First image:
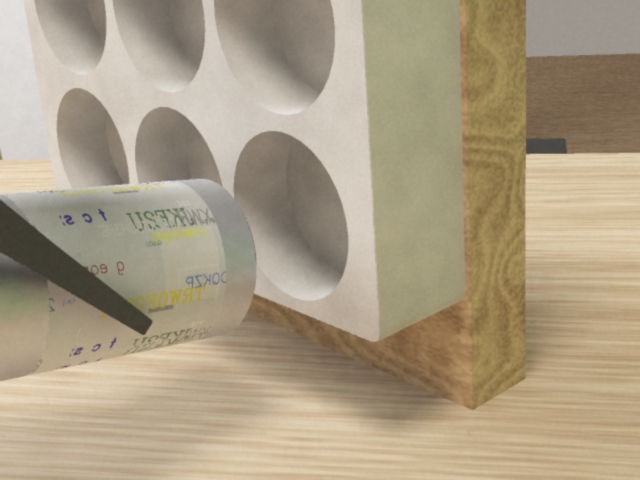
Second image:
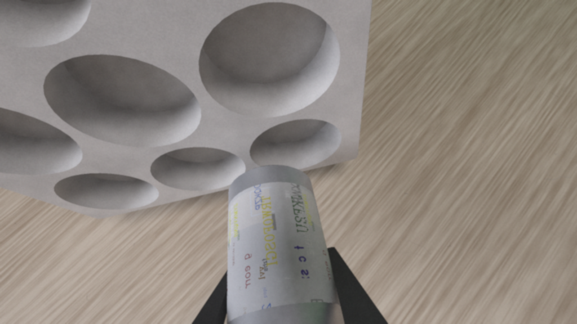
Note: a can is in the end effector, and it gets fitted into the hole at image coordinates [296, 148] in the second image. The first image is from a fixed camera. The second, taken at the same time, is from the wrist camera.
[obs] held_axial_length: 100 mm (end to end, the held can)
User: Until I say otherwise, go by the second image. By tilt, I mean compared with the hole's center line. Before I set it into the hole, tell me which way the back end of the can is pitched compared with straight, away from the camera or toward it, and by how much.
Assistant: Toward the camera by 10.9°
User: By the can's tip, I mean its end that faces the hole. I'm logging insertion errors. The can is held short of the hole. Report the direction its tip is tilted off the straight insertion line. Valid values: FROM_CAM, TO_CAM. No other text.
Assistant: FROM_CAM
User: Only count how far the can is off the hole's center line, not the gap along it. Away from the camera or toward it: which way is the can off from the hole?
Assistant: away
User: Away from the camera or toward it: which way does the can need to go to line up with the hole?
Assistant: toward
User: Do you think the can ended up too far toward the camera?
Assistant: No
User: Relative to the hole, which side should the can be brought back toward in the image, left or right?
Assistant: Right
